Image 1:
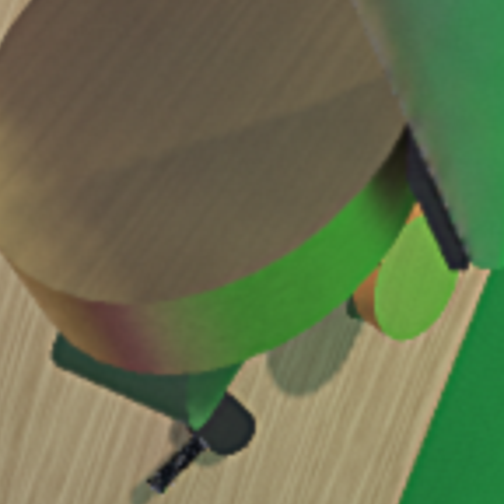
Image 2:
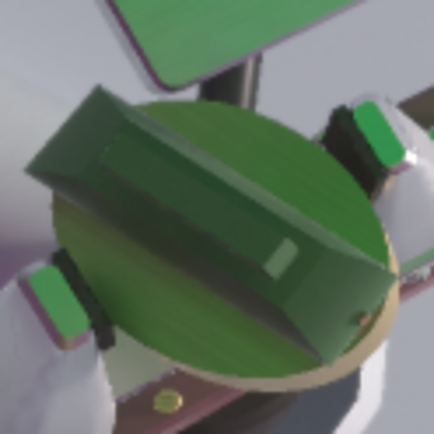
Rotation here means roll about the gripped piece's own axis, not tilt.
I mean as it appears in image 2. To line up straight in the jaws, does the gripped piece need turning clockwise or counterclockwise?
Clockwise
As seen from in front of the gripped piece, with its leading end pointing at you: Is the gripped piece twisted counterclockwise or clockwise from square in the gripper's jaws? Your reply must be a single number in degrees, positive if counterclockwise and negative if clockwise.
23
